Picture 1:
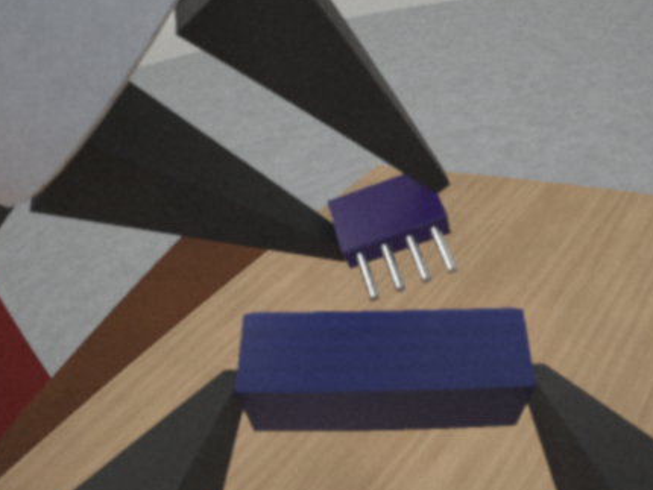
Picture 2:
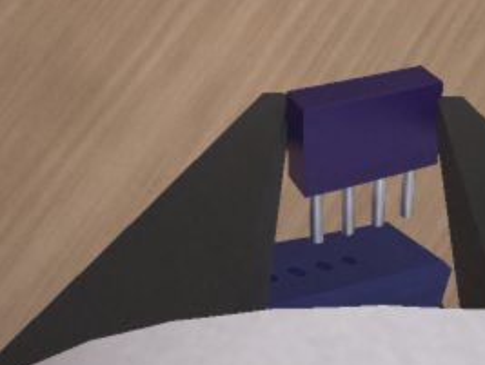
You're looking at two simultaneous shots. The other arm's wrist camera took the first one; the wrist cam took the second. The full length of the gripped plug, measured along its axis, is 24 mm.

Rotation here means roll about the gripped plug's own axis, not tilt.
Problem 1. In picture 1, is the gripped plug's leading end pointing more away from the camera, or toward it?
Toward

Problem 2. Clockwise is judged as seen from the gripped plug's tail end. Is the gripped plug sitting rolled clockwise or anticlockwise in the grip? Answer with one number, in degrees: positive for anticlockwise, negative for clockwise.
27

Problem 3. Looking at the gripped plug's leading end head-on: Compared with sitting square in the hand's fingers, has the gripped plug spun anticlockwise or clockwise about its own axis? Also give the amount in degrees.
Clockwise, 27 degrees

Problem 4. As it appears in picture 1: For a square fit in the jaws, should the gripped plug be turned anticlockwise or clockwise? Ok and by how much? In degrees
Anticlockwise, 27 degrees

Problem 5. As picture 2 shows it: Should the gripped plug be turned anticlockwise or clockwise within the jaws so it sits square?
Clockwise
